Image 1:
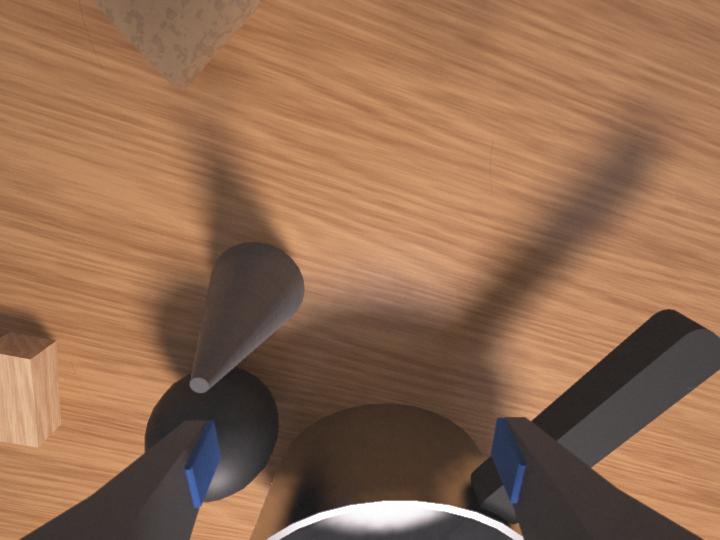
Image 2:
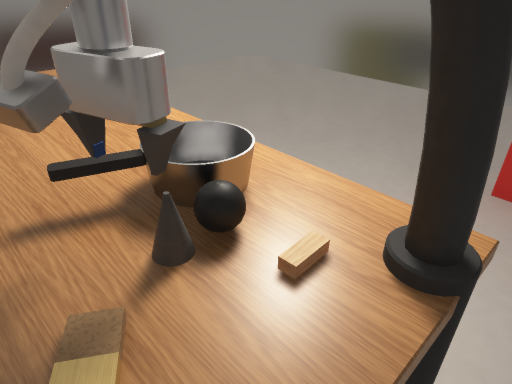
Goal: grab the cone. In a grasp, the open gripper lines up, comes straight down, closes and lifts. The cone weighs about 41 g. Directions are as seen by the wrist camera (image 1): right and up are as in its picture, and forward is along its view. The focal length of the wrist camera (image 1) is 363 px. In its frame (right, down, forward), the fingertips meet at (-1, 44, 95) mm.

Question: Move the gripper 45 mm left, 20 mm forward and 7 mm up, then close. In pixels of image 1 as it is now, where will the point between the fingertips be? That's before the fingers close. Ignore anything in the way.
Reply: (213, 385)

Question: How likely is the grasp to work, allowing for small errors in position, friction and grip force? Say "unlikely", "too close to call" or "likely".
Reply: likely

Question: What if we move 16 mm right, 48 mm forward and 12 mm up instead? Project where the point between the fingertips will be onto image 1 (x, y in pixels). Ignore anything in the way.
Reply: (397, 351)

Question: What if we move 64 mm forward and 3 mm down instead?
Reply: (357, 375)
